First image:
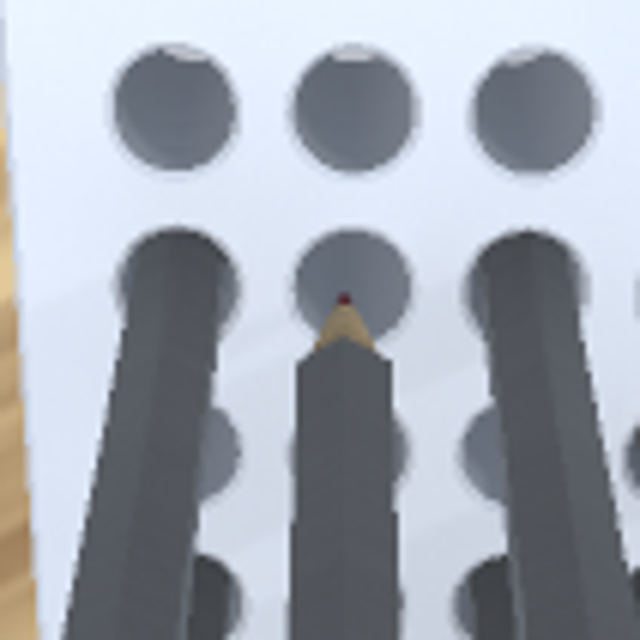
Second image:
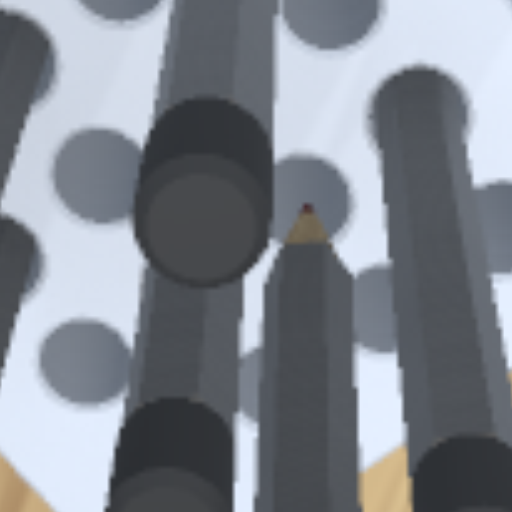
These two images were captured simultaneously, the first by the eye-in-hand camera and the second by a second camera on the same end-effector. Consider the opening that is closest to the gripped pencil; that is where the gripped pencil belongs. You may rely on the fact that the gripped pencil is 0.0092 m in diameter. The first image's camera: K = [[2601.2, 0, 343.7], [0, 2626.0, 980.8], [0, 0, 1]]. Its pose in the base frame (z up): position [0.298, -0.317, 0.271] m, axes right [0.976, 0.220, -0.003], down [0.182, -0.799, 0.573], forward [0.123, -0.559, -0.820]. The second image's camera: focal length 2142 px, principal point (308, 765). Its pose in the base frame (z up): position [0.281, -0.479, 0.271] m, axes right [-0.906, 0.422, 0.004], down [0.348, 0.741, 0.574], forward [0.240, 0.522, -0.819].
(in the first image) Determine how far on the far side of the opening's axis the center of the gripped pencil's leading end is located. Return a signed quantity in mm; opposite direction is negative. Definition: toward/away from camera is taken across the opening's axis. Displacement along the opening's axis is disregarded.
0.0
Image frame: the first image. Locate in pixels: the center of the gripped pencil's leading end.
(344, 298)
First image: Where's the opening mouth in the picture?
(352, 291)
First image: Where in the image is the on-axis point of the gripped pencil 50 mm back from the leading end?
(344, 538)
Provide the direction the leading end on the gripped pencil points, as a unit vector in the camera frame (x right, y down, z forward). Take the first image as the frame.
[0.00, -0.57, 0.82]
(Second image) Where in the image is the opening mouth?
(302, 205)
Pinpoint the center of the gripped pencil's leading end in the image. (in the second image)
(307, 207)
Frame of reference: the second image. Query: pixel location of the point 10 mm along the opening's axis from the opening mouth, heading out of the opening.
(302, 238)
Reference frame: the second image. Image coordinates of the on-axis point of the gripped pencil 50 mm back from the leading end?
(307, 402)
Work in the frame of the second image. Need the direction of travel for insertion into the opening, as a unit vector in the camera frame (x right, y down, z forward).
[0.00, -0.57, 0.82]
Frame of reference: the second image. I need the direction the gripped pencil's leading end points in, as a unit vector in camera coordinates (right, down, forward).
[0.00, -0.57, 0.82]
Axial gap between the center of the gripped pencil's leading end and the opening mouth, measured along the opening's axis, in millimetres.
1.9 mm
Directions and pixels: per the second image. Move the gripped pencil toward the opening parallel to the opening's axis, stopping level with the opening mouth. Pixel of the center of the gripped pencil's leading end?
(307, 201)
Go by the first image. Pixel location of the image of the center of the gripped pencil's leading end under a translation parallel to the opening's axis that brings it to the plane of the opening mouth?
(344, 291)
